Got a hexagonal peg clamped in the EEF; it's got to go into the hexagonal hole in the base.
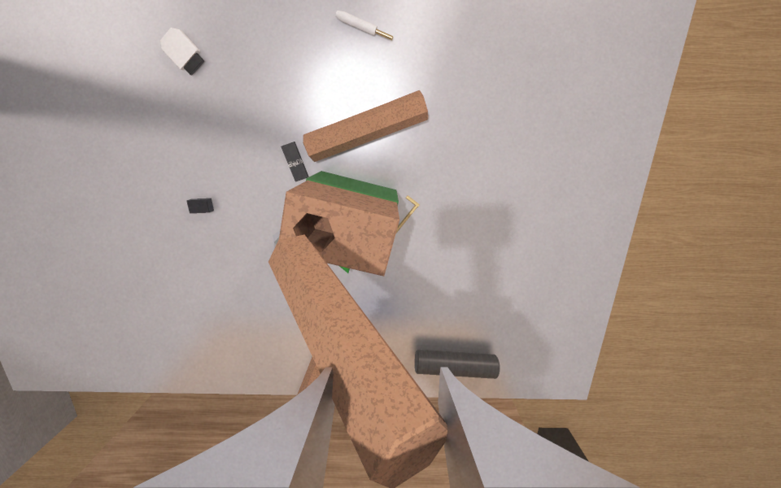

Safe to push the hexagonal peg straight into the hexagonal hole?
Not yet. Swing the hexagonal peg's rear end 30° left and 11° up in the image, pivoting on its leading end. Twist it 14° clockwise, as seen from its rear end. Shift the hexagonal peg 1.8 mm right. Then push it straight in.

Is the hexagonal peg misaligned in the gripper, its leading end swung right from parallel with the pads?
no
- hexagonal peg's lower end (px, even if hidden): (293, 255)
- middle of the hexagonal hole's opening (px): (314, 233)
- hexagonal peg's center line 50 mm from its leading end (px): (322, 303)
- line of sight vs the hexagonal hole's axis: 21°
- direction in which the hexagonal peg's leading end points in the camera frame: [-0.50, -0.44, 0.75]
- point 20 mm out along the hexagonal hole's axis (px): (307, 241)
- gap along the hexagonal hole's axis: 48.9 mm
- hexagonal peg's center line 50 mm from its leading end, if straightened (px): (262, 294)
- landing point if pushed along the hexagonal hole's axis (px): (311, 232)
